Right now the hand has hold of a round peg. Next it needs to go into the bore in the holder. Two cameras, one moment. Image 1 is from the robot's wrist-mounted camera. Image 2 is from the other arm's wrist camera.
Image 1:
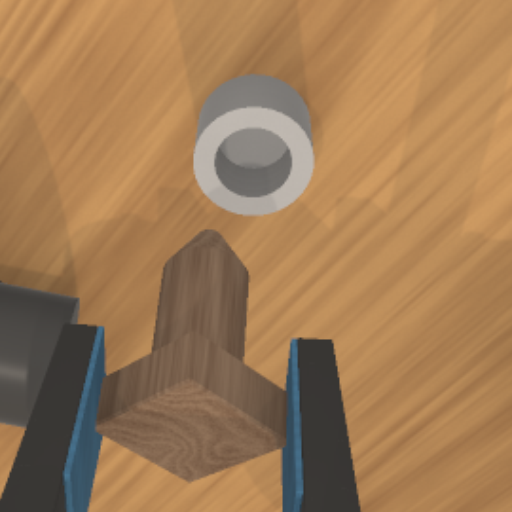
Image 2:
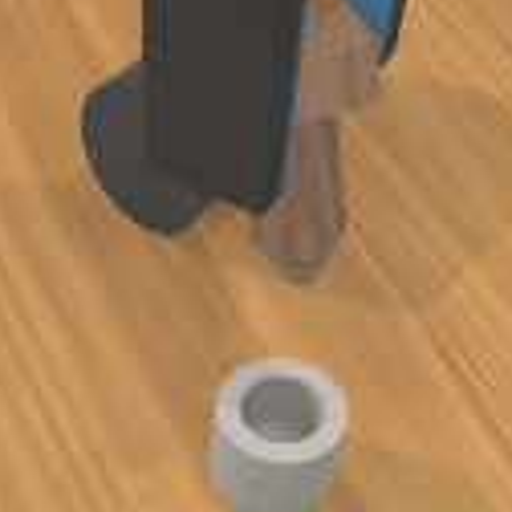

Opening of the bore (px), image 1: (253, 163)
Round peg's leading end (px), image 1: (209, 238)
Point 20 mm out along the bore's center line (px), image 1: (252, 204)
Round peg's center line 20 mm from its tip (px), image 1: (202, 310)
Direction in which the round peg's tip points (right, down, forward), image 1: [0.10, -0.78, 0.61]
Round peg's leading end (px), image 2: (304, 277)
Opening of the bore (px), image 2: (282, 409)
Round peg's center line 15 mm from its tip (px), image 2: (295, 210)
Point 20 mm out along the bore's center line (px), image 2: (294, 345)
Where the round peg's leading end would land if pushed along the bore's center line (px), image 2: (286, 375)
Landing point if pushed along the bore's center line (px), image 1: (215, 175)
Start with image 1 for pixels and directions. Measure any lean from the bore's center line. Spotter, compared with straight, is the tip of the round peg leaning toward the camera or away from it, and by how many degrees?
Toward the camera, 16.6°
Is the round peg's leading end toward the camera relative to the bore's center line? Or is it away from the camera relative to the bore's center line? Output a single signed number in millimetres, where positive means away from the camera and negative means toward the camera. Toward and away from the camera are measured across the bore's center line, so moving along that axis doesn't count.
+3.7
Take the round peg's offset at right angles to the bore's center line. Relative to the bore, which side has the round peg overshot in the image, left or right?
Left
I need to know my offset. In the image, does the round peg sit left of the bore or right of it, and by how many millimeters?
Left of it, 8.9 mm
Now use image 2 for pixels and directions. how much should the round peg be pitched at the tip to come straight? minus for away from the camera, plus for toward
-6.8°
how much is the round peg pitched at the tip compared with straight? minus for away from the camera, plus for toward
+6.8°
